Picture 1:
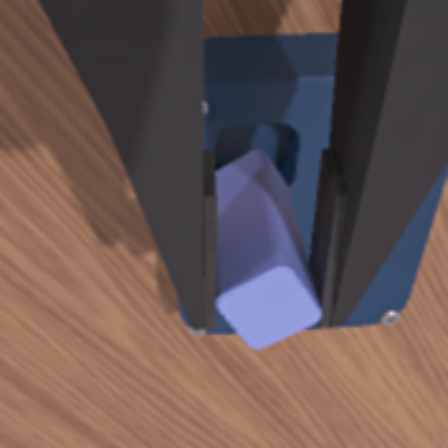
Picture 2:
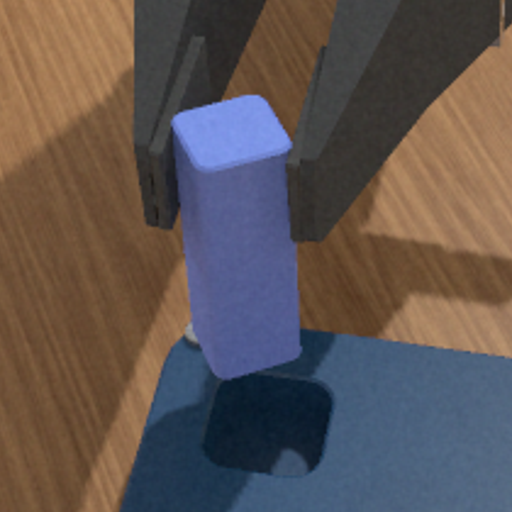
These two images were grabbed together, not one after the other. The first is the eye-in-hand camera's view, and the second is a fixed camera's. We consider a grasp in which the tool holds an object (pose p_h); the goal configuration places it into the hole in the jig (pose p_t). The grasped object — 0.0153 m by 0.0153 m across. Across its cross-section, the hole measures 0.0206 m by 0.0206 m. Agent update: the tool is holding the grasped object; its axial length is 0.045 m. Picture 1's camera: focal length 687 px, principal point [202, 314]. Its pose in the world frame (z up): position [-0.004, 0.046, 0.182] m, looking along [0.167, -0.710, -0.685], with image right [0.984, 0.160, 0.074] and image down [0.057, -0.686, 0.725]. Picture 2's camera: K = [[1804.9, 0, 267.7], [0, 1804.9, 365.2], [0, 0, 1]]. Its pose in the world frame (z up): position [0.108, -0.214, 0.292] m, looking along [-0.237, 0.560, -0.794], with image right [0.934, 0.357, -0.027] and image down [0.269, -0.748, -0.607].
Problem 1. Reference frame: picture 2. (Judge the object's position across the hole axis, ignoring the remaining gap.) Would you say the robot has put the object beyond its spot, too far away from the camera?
Yes
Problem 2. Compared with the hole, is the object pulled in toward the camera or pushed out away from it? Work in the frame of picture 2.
Pushed out
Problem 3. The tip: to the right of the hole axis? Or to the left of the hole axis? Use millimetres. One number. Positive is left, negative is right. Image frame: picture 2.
3.0
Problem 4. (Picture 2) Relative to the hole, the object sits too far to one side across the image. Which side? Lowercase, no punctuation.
left
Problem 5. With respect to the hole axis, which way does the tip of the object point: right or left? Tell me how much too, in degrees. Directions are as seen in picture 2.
Right, 0.6°
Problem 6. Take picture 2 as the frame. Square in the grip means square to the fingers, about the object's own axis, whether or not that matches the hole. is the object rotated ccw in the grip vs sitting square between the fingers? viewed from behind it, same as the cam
yes
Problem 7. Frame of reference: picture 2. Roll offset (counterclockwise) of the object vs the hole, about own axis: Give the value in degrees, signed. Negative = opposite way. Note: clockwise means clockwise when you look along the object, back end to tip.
31.9
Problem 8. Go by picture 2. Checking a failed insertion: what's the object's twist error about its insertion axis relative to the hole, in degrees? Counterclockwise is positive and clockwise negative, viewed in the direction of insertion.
31.9°
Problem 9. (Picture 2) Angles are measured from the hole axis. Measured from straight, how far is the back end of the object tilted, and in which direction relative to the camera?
7.0°, away from the camera
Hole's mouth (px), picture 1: [256, 162]
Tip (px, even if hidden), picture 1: [248, 187]
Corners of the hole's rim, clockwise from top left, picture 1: [215, 128], [301, 124], [293, 194], [215, 198]
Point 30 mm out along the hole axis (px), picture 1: [274, 240]
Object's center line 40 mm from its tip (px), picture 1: [266, 294]
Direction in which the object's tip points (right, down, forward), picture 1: [-0.03, -0.64, 0.77]
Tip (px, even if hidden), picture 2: [246, 341]
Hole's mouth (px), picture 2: [267, 421]
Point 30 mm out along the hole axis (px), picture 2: [262, 312]
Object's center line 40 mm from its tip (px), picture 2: [232, 155]
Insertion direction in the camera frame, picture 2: [0.03, 0.61, 0.79]
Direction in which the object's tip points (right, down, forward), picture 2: [0.04, 0.70, 0.71]
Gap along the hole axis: 15.9 mm
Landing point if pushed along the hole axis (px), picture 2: [249, 398]
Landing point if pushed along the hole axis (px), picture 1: [240, 148]
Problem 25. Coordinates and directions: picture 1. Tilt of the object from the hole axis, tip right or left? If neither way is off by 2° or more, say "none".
none
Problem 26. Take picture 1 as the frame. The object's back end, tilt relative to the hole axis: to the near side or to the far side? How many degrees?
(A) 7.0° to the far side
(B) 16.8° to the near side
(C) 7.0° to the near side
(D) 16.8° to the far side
C
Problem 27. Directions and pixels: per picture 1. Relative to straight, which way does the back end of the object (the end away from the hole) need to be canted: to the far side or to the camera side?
Far side
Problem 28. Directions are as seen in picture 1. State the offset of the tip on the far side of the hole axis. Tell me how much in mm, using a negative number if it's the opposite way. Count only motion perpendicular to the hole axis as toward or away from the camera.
-5.2
